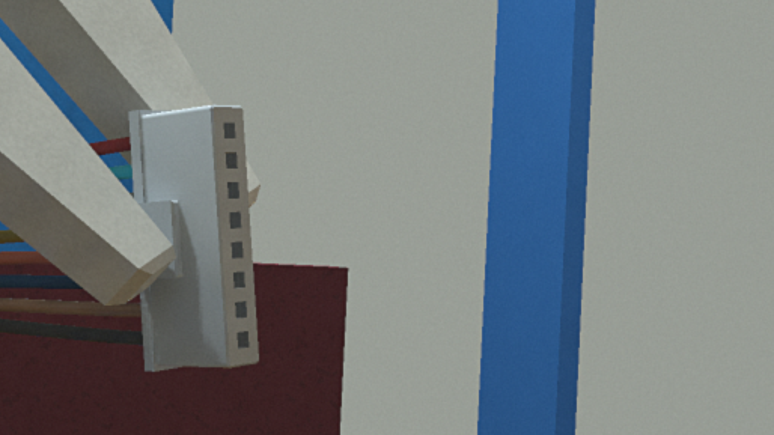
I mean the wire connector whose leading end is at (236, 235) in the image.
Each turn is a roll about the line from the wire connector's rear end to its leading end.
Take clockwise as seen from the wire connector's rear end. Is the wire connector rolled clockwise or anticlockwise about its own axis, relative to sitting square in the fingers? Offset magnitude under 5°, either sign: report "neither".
Anticlockwise
